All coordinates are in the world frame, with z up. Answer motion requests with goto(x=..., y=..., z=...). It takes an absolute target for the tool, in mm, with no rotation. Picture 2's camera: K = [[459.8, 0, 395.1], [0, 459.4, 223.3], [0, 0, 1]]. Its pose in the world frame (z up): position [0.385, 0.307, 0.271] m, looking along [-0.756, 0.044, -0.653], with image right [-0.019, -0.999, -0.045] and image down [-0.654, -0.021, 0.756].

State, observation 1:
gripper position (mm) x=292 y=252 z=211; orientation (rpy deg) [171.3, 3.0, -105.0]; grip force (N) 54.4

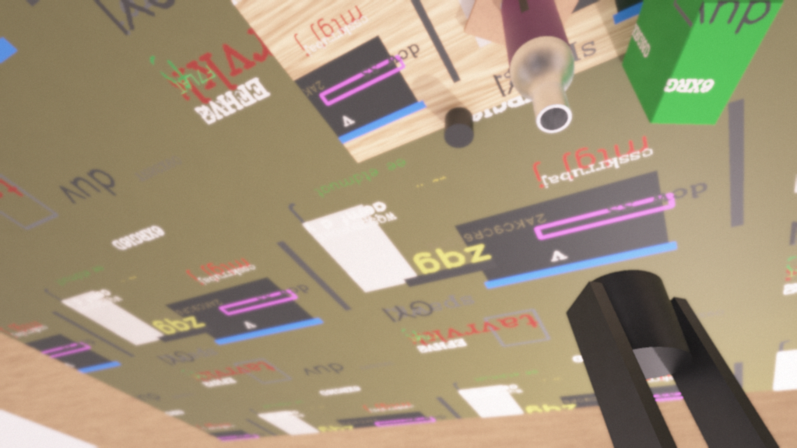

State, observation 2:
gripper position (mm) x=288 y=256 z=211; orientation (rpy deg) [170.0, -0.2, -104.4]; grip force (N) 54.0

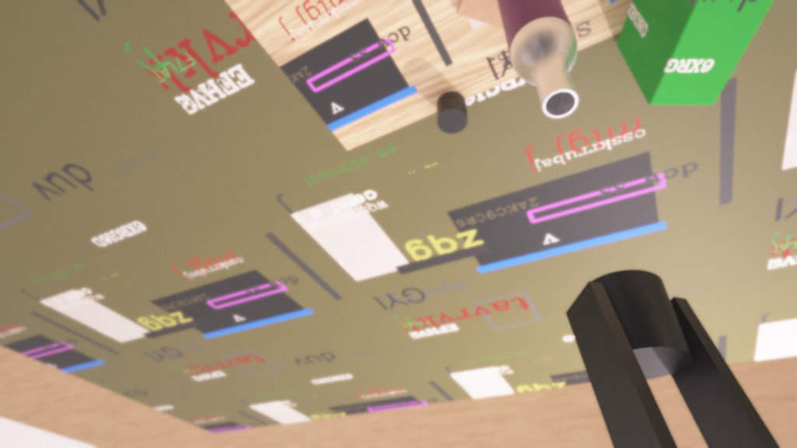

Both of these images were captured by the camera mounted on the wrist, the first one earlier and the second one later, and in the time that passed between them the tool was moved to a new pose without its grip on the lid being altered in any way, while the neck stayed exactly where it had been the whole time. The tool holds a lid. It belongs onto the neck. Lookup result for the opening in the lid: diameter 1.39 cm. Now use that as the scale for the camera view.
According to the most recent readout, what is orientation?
[170.0, -0.2, -104.4]

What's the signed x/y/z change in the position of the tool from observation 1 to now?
x=-4 y=4 z=0

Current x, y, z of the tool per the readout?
x=288 y=256 z=211

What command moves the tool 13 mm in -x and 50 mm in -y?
goto(x=275, y=206, z=211)
